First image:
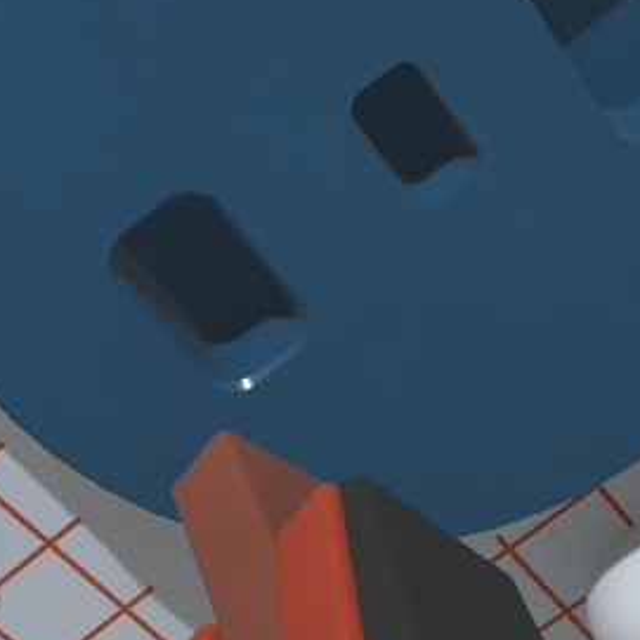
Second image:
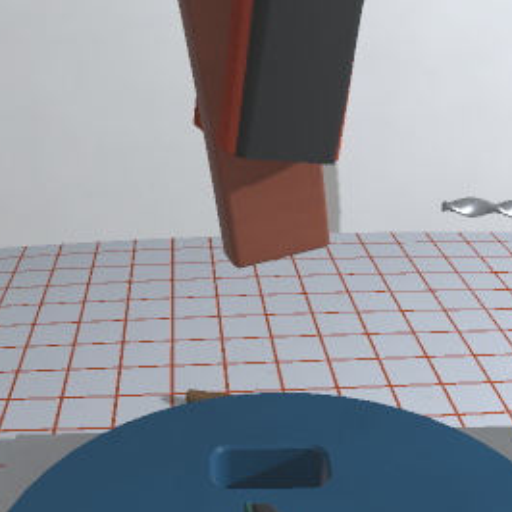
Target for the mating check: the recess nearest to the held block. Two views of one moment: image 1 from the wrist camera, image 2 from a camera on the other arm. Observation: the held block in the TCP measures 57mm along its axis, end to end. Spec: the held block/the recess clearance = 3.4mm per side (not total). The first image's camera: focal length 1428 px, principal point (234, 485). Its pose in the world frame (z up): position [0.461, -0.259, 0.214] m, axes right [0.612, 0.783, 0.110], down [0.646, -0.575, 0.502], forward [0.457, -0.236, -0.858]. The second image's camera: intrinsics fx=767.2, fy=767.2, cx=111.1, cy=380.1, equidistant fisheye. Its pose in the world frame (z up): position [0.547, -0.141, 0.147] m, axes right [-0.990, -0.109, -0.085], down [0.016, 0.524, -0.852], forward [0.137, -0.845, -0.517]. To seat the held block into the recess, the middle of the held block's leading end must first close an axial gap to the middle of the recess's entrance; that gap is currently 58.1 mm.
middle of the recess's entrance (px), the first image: (212, 295)
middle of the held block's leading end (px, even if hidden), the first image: (271, 498)
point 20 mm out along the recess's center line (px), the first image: (227, 354)
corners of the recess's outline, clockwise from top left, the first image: (102, 258), (194, 184), (317, 330), (228, 396)
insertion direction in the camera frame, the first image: [-0.11, -0.50, 0.86]
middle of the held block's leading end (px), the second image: (277, 250)
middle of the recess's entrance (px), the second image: (270, 465)
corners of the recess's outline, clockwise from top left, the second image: (214, 446), (322, 444), (330, 484), (214, 486)
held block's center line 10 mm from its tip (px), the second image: (271, 207)
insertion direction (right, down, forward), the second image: [0.08, 0.85, 0.52]
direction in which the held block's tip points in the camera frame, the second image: [0.21, 0.82, 0.54]
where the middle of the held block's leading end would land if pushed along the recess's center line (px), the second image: (271, 467)
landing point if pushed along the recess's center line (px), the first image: (217, 290)

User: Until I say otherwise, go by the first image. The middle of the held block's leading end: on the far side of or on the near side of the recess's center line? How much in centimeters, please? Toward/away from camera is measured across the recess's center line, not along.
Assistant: 0.1 cm to the near side

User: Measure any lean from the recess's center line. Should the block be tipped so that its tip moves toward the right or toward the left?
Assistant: Its tip should move toward the right.

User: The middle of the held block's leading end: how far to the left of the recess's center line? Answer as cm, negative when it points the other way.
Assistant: -0.1

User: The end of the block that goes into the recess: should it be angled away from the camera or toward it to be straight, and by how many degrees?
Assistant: Away from the camera, 5°

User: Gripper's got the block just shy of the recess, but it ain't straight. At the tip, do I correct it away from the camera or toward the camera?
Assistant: Away

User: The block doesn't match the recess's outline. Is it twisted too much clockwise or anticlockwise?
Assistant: anticlockwise

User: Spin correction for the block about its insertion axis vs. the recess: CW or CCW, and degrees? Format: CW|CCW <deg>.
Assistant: CW 15
